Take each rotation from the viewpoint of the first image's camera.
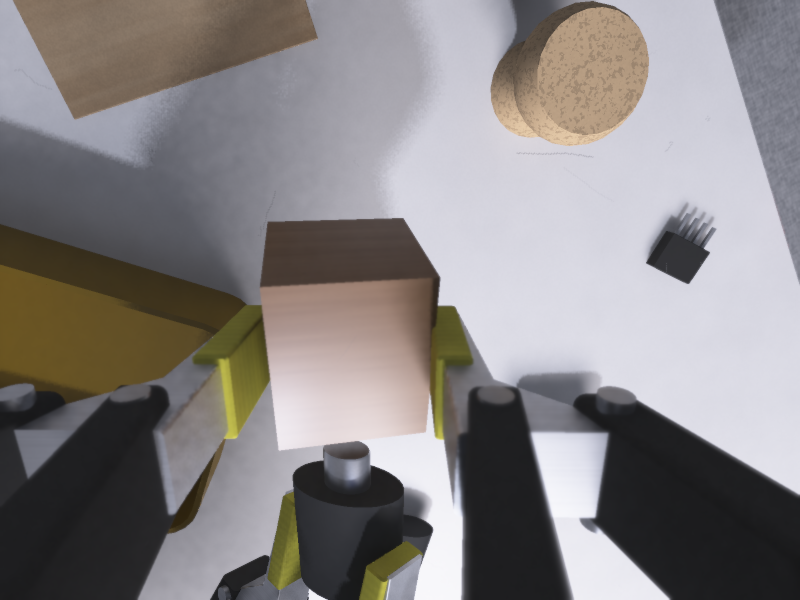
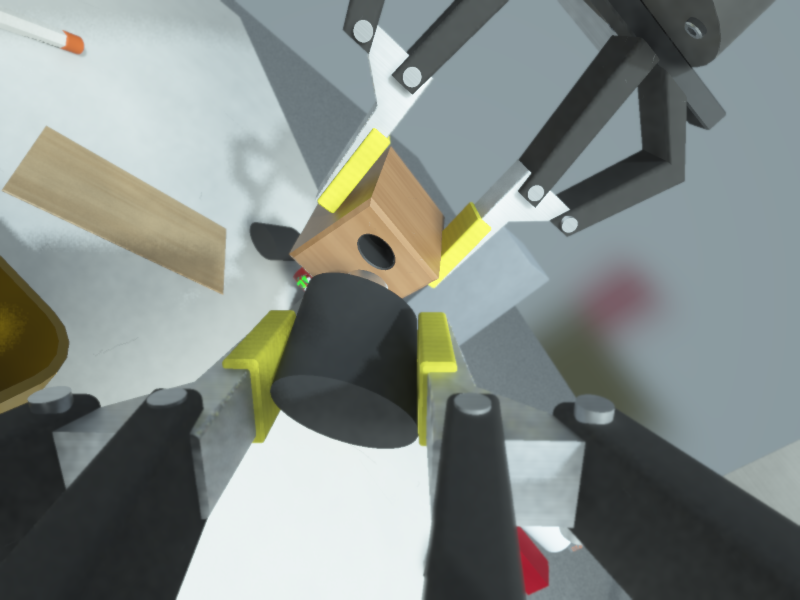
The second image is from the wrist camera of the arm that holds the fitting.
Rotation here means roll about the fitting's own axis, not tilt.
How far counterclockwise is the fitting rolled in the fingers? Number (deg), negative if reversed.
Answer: 28
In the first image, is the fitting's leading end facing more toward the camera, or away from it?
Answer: Toward
